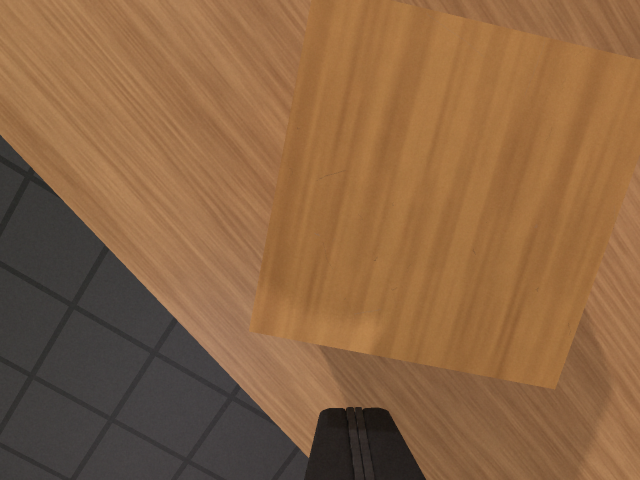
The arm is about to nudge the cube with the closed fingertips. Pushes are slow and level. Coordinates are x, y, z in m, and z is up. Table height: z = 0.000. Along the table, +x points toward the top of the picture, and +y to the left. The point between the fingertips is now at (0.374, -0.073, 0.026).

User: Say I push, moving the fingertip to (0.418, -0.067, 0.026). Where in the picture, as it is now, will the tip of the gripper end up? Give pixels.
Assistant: (331, 246)

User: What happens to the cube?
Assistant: It slides, and turns clockwise by about 10° (seen from above).
